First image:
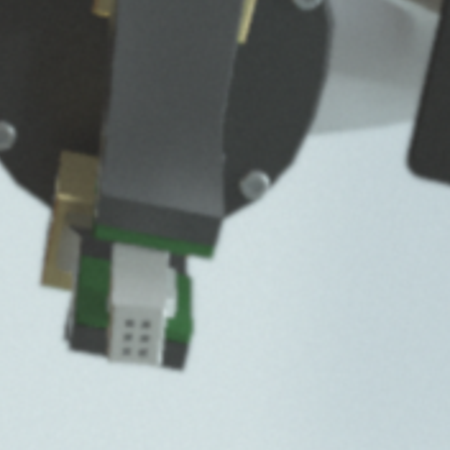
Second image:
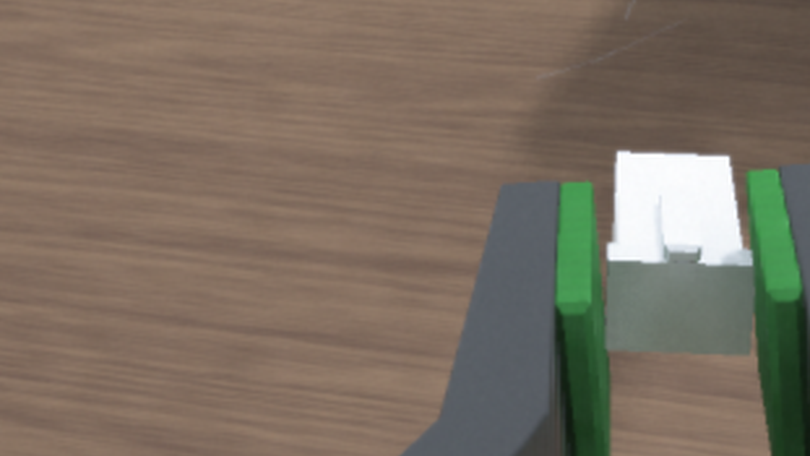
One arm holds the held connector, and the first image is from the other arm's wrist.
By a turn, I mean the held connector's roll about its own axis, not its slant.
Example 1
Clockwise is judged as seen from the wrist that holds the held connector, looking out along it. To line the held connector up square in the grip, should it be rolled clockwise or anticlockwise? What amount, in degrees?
anticlockwise, 6.8°
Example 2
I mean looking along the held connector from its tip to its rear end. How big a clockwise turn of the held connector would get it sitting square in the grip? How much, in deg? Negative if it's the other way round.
6.8
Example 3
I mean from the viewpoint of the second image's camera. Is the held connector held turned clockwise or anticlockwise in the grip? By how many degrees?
clockwise, 6.8°
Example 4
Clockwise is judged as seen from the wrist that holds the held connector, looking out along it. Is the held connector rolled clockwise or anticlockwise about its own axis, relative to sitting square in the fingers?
clockwise
